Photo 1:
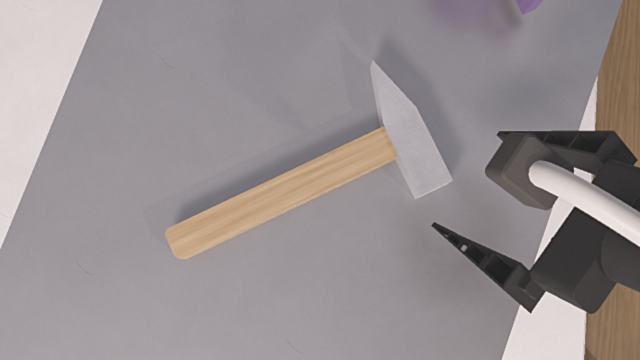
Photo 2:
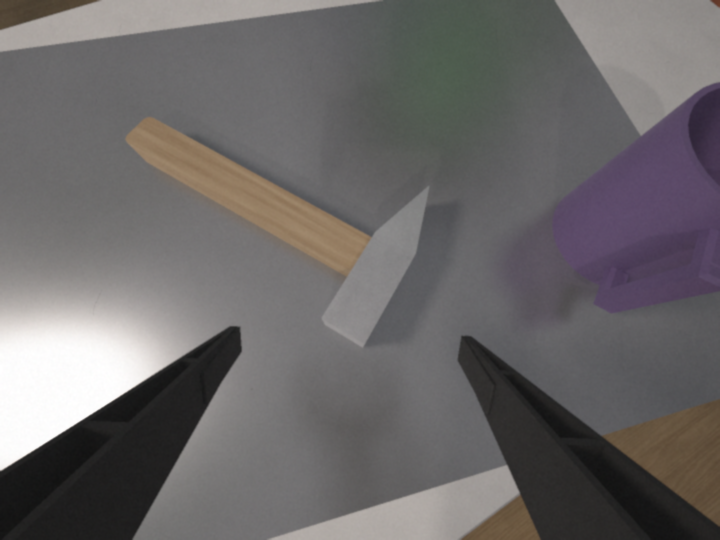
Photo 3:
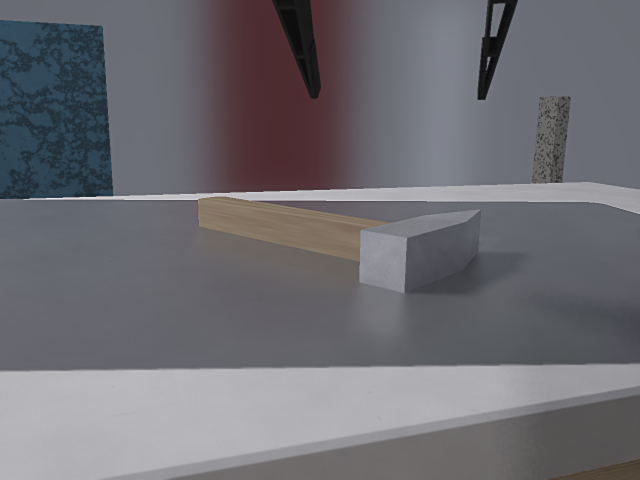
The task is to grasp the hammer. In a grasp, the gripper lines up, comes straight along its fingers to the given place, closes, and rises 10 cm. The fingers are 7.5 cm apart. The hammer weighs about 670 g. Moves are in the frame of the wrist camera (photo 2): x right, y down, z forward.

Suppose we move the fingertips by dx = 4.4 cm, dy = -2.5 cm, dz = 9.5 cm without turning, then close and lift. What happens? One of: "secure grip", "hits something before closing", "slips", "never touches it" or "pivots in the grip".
hits something before closing

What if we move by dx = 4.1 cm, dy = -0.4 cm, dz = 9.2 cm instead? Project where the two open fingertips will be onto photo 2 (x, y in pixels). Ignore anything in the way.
[360, 300] and [476, 305]
